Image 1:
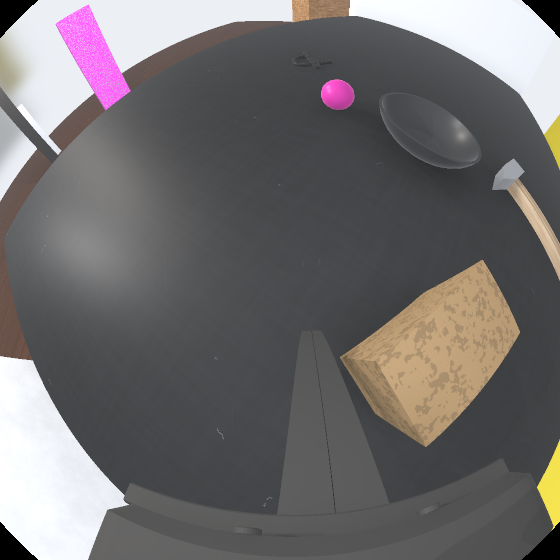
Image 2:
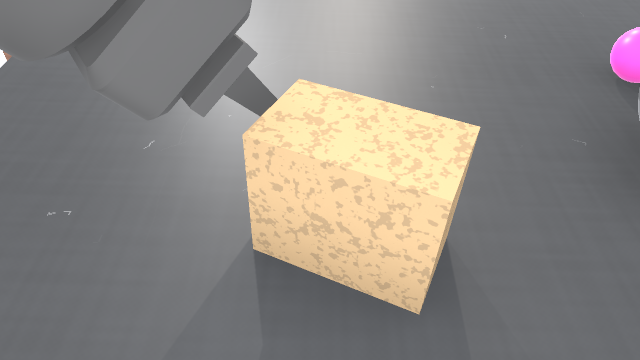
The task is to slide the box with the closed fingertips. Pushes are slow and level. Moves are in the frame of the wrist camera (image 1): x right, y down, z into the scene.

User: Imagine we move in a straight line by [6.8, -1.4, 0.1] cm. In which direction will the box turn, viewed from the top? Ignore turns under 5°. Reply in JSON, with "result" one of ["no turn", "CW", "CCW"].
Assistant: {"result": "CW"}

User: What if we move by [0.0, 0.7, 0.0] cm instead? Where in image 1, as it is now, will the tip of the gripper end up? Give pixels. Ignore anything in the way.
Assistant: [310, 348]
